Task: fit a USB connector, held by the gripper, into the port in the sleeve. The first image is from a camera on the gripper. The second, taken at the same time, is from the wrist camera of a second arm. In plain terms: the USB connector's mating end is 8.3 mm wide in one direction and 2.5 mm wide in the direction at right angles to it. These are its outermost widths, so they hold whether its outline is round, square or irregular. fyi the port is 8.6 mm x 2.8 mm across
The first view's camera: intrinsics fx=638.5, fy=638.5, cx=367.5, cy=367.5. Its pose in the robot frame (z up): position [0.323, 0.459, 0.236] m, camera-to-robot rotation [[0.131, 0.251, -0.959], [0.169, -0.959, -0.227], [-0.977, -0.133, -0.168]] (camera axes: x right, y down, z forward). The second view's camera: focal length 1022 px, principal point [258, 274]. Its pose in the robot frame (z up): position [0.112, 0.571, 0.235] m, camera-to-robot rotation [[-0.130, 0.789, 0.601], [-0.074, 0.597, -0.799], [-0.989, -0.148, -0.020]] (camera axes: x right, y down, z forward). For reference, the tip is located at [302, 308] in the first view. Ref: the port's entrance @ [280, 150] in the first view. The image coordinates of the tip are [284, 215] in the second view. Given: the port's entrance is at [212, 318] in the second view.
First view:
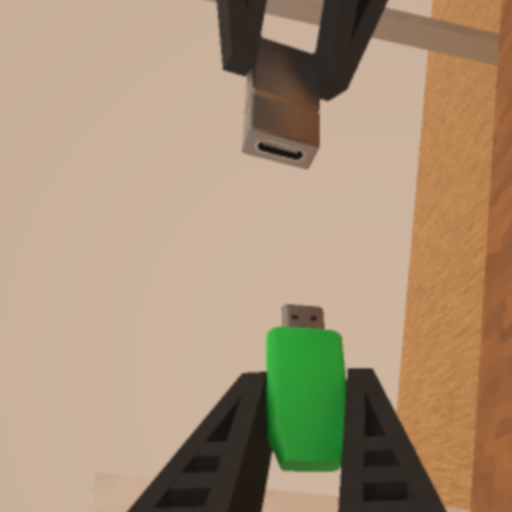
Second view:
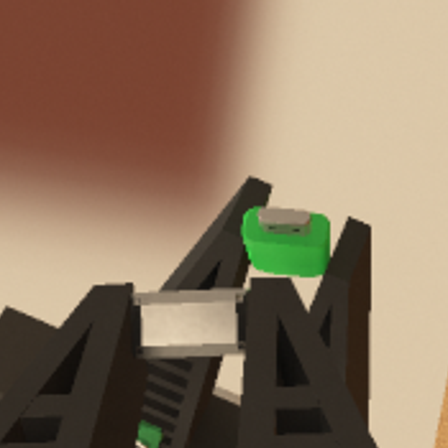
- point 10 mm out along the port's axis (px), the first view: [278, 194]
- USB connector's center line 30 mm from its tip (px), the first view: [310, 446]
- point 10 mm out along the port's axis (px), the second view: [219, 316]
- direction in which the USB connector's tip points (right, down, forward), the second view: [-0.07, -0.22, -0.97]
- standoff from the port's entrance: 23.7 mm
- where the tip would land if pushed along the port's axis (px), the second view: [278, 202]
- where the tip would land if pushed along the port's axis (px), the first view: [304, 208]
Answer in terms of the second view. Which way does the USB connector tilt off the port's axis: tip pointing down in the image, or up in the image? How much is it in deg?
up, 11.5 degrees
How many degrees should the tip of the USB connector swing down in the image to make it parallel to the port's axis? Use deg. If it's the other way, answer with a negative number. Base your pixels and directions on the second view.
11.5
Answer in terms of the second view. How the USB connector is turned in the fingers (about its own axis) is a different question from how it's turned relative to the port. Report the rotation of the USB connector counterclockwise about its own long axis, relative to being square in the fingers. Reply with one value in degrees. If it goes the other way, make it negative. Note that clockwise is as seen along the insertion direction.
-16.6
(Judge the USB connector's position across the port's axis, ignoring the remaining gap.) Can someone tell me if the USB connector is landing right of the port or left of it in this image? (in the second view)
It's landing right of it.
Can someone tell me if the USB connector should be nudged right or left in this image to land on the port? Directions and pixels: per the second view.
It should be nudged left.
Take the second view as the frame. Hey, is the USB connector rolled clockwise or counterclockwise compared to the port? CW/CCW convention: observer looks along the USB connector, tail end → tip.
counterclockwise
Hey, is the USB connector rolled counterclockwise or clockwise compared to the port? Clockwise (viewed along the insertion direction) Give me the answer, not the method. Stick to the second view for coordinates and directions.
counterclockwise
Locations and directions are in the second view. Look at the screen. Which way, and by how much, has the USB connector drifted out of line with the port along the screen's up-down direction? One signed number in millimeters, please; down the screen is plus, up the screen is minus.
-15.3 mm
